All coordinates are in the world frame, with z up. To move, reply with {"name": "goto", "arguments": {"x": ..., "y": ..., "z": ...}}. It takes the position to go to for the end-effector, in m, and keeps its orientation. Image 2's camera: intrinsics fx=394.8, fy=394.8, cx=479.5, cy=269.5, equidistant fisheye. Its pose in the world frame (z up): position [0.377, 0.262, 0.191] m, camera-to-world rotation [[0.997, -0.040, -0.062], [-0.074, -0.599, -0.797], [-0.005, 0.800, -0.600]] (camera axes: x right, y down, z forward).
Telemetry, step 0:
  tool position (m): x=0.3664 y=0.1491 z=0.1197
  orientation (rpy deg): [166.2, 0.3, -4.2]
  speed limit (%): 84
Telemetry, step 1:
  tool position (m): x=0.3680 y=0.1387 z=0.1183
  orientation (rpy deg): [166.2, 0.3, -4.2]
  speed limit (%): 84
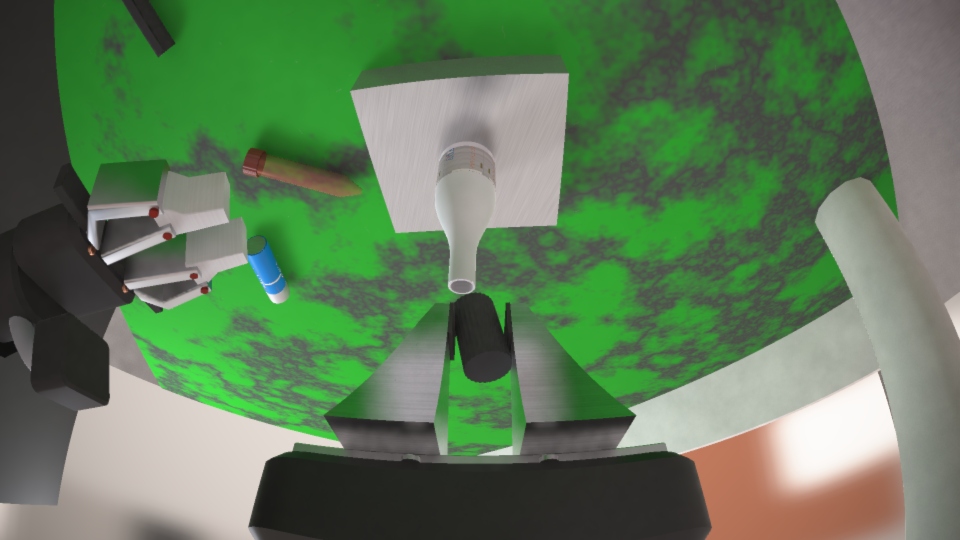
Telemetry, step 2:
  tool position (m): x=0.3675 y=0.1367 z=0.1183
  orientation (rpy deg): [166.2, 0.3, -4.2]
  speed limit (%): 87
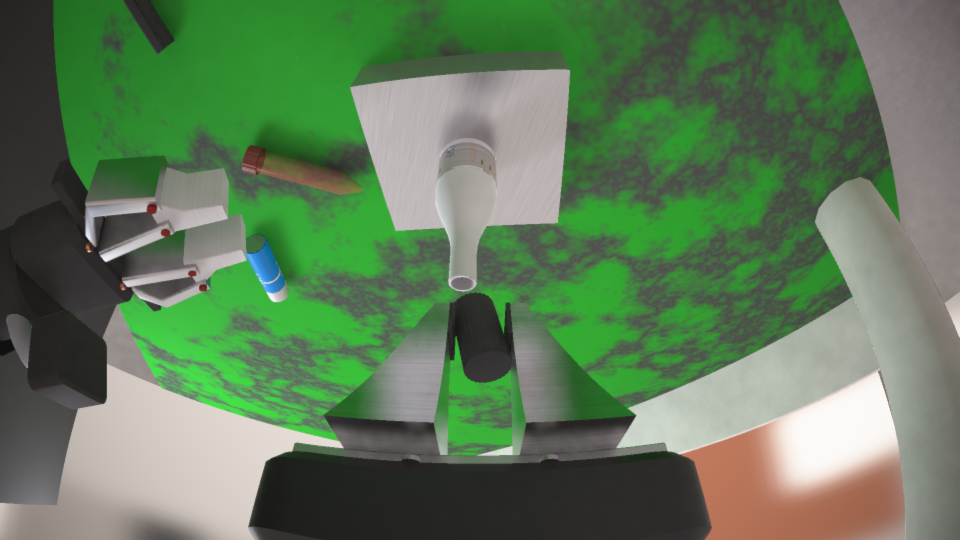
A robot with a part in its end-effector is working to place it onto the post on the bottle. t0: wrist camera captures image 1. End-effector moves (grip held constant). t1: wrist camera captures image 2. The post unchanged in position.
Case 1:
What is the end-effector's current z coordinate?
0.1183 m

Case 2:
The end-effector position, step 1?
x=0.3680 y=0.1387 z=0.1183

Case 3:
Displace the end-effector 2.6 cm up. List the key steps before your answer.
Now at x=0.3675 y=0.1367 z=0.1183
Move by x=0.0000 y=0.0000 z=0.0260
x: 0.3675 + 0.0000 = 0.3675
y: 0.1367 + 0.0000 = 0.1367
z: 0.1183 + 0.0260 = 0.1443
Final answer: {"name": "goto", "arguments": {"x": 0.3675, "y": 0.1367, "z": 0.1443}}
